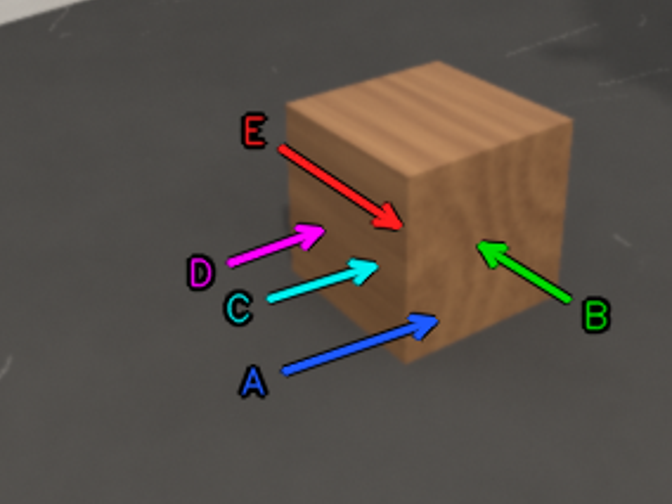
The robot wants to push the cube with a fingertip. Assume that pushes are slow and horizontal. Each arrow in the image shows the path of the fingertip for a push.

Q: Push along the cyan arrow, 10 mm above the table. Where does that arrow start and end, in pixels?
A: From (270, 298) to (372, 266)

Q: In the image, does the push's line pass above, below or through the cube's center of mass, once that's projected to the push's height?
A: Through it

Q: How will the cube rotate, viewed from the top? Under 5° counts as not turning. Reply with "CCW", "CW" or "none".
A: none
